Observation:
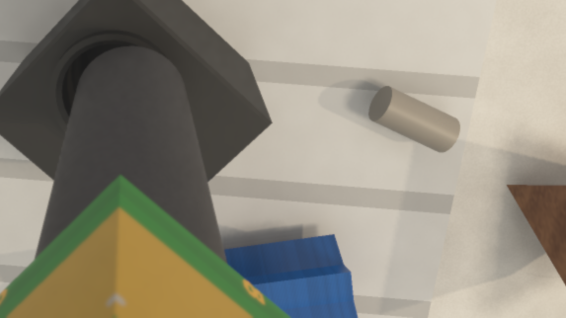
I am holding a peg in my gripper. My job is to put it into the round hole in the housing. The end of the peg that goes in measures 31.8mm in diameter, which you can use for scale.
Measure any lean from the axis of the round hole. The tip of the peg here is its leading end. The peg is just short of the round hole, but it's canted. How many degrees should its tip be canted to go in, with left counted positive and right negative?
-3°

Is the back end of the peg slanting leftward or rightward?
It slants rightward.

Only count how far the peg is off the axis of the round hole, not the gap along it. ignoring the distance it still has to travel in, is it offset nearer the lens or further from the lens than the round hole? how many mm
nearer the lens, 4.6 mm

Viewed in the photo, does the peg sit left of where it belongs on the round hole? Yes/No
No
